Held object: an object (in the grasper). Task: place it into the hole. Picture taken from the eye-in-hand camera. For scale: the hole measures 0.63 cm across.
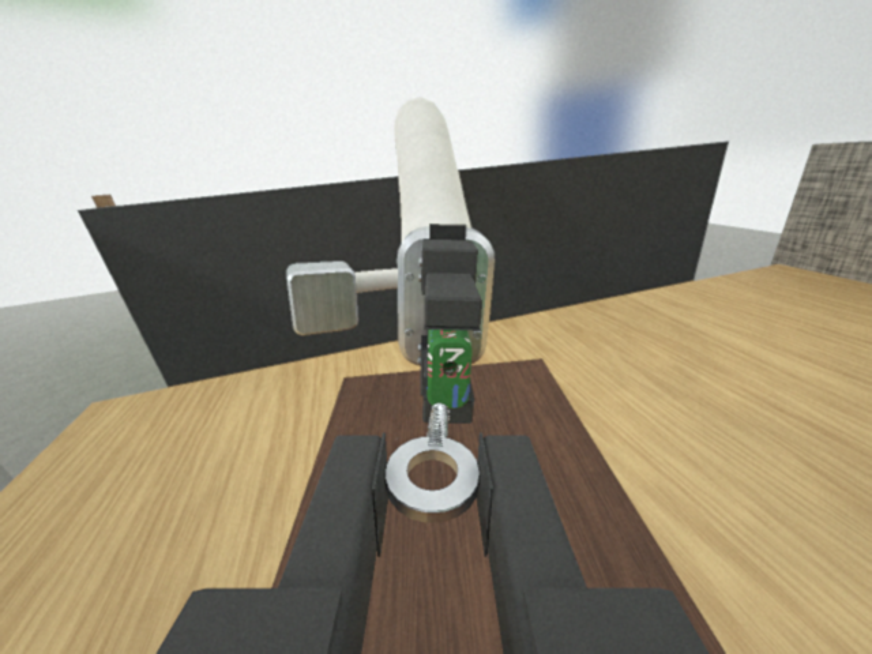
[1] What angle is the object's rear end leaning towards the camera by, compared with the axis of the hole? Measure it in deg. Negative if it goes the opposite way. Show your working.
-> If it were straight, the object would be seen about 36° from end-on
It's seen about 38° from end-on
Its rear end leans 38 - 36 = 2° further from the camera, so its leading end points nearer to the camera
Answer: -2

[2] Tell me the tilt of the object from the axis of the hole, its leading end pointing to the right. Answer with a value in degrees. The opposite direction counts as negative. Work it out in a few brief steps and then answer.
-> Leading end at [440, 410]
30 mm back along its center line: [430, 488]
If it were straight, that would be at [443, 487]
The difference has a component of 12.5 px to the left
At about 4.13 px/mm, that's 12.5 / 4.13 = 3.0 mm
Its rear end leans asin(3.0 / 30) = 6° that way, so its leading end points to the right
Answer: 6

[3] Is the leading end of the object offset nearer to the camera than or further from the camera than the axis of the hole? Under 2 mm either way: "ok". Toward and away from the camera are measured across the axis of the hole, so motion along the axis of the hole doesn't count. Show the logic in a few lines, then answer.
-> Leading end at [440, 410], hole at [450, 368]
Gap along the axis ≈ 17.6 mm
Pushed straight in, it lands at [439, 381]
Its miss has a component of 12.4 px further from the camera
Scale that way ≈ 2.36 px/mm
Offset = 12.4 / 2.36 = 5.3 mm
Answer: Further
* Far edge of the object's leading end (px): [440, 418]
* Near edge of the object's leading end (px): [439, 403]
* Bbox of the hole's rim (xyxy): [441, 361, 459, 376]
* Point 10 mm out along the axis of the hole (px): [451, 383]
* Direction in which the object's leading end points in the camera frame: [0.10, -0.39, 0.92]
